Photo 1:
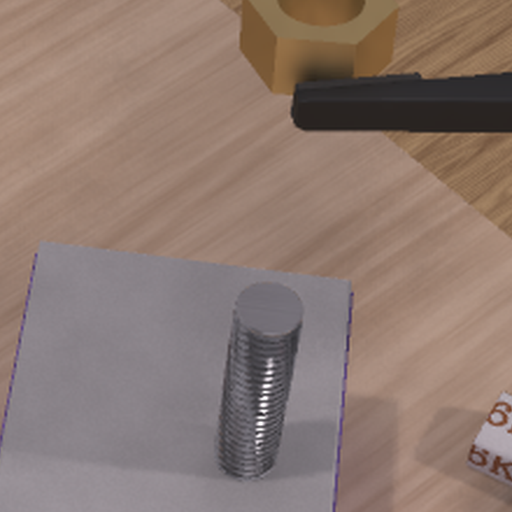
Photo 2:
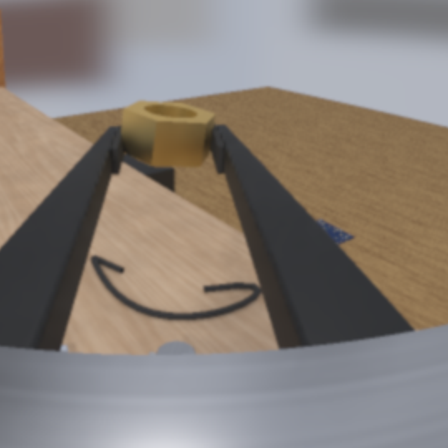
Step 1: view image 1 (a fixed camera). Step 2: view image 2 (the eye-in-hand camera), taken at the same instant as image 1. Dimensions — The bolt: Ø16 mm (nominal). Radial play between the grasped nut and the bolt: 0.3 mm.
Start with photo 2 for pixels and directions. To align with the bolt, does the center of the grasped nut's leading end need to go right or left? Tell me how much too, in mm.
3.3 mm right
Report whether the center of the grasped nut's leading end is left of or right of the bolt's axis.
left
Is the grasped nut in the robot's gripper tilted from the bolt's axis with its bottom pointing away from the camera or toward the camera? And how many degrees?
1° toward
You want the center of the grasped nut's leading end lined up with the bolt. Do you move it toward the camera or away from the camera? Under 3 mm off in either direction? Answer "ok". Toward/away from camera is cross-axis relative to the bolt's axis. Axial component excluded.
ok
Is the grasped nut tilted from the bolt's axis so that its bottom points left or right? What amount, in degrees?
8° left
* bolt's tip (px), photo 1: x=269, y=307
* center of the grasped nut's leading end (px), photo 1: x=315, y=56
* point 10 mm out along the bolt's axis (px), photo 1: x=274, y=279
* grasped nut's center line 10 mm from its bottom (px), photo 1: x=319, y=14
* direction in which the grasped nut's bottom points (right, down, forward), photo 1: [-0.01, 0.68, 0.73]
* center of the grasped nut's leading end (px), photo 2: x=165, y=152
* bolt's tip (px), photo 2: x=176, y=352
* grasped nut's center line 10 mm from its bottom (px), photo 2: x=169, y=122
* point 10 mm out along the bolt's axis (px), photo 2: x=176, y=334
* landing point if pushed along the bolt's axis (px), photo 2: x=167, y=352
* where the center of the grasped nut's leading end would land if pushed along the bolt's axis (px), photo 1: x=270, y=318
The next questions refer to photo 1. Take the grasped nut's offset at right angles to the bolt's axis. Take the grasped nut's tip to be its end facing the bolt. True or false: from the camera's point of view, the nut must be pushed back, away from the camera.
True
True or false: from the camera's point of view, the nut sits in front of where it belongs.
True
